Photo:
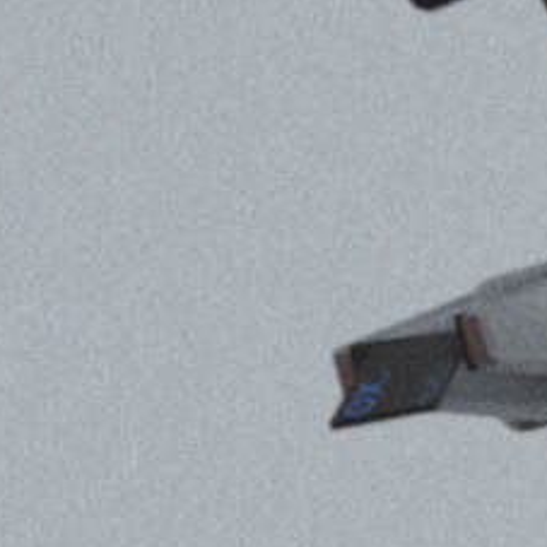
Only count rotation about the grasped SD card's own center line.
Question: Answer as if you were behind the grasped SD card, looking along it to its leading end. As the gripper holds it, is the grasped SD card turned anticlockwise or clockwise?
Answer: anticlockwise
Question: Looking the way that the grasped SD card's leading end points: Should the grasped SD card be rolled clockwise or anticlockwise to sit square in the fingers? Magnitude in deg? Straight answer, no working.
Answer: clockwise, 4 deg
